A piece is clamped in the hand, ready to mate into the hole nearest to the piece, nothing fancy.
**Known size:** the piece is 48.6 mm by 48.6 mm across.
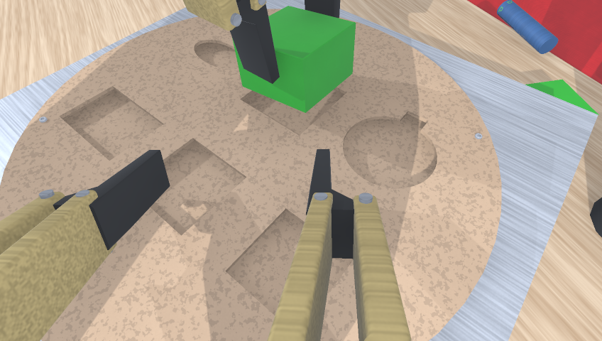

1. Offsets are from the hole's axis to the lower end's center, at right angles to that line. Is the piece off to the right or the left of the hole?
It's off to the right.
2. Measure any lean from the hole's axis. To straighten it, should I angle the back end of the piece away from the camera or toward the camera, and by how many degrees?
Toward the camera, 7.3 degrees
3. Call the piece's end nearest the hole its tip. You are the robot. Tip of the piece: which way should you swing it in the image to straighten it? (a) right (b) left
b
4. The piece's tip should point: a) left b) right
a
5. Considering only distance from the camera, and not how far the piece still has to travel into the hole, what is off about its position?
It is too close to the camera
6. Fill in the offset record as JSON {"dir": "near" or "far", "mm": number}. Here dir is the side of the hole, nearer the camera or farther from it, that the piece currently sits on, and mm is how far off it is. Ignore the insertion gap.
{"dir": "near", "mm": 1.9}
